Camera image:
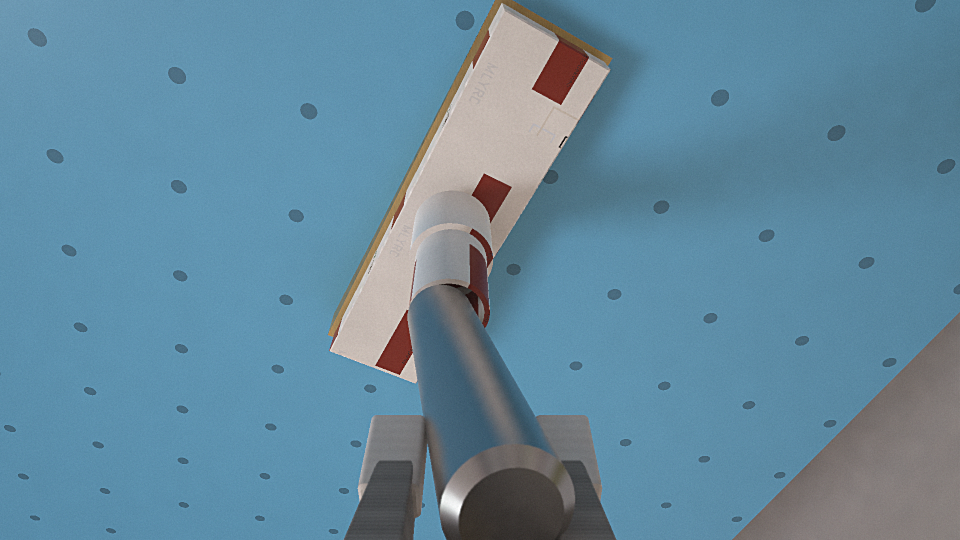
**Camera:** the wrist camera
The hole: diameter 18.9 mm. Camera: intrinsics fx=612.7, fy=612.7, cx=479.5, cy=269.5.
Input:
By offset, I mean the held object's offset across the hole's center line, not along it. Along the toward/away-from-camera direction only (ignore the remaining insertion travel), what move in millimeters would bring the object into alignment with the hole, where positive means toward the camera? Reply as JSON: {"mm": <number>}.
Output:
{"mm": -1.2}
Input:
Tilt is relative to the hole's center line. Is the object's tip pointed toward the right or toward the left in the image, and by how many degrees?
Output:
Toward the left, 7°
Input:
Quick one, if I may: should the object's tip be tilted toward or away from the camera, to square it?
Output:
Toward
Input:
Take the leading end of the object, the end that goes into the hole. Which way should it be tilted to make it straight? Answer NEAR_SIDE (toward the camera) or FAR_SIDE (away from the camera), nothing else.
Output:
NEAR_SIDE
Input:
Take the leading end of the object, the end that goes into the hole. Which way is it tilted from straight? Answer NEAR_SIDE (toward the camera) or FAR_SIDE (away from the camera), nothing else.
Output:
FAR_SIDE
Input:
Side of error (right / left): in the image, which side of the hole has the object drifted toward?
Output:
Left
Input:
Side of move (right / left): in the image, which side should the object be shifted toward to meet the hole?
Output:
Right
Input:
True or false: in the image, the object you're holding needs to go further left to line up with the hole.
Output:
False
